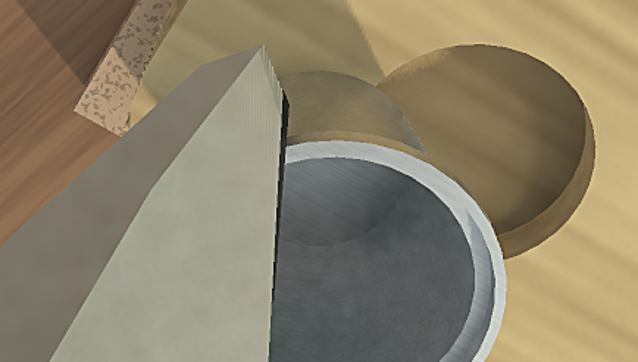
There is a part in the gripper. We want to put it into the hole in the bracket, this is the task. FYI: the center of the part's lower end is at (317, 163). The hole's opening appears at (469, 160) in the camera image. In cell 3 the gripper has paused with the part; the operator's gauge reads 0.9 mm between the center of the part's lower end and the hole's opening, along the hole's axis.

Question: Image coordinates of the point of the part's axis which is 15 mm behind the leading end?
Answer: (324, 228)
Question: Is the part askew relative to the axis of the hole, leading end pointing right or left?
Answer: left
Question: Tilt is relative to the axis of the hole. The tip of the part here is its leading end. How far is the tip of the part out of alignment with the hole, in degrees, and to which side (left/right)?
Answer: 3 degrees, left
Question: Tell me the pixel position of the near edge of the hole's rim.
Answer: (461, 45)
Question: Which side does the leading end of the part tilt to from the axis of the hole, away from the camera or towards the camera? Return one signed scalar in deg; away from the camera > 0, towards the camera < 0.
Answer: +2
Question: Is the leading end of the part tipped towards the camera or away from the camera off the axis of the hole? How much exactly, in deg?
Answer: 2° away
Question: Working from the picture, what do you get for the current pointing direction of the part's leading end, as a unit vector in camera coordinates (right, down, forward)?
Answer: [-0.03, -0.40, 0.91]
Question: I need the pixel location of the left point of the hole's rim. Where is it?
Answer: (345, 171)
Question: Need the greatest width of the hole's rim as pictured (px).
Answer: 251
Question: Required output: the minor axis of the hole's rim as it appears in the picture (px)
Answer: 219
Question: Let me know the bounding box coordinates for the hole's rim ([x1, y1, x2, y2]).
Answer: [345, 44, 595, 265]
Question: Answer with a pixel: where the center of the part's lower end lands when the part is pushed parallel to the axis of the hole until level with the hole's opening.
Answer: (318, 159)
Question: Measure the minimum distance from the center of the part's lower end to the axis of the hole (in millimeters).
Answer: 16.9
